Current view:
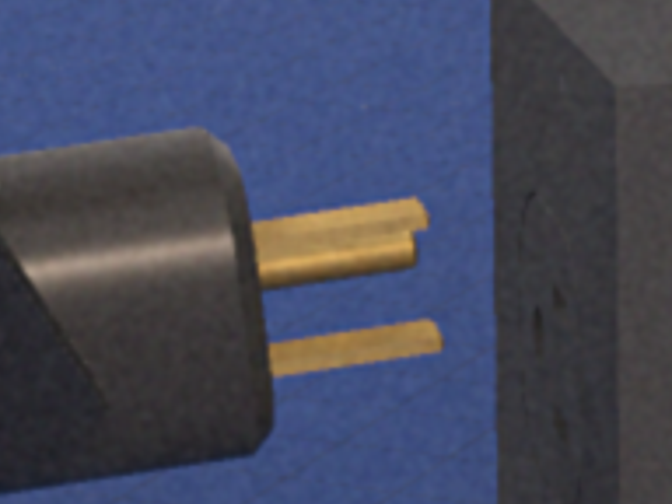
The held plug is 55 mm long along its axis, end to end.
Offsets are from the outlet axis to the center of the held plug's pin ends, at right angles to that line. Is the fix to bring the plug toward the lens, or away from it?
Away from the lens, 3 mm.
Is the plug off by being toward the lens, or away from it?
Toward the lens, 3 mm.
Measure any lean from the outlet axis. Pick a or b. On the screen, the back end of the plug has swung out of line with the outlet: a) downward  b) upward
a
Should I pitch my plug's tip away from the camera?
Yes.
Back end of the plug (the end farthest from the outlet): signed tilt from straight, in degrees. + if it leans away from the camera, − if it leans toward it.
2°
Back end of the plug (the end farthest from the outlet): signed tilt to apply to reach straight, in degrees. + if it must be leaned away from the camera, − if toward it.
-2°
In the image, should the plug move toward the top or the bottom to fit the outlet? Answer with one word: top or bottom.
bottom
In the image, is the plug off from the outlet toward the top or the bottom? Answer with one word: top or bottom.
top
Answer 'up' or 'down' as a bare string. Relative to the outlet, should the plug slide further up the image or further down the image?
down
